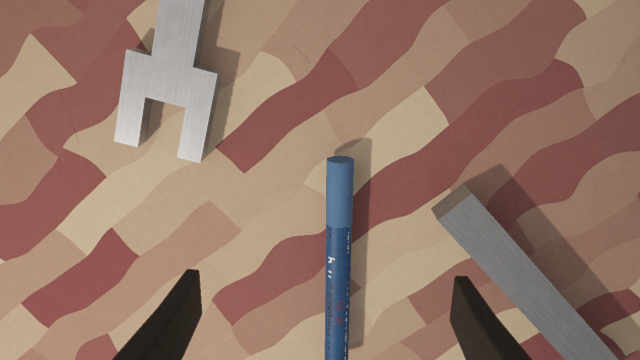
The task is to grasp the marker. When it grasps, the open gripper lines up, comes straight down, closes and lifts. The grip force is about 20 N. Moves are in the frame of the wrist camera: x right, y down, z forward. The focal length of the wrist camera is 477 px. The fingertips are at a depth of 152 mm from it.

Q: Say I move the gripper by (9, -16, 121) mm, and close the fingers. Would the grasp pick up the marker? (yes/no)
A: no

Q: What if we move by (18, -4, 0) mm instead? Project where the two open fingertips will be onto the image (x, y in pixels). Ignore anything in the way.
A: (256, 281) and (507, 287)

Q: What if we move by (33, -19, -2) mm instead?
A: (303, 234) and (558, 240)
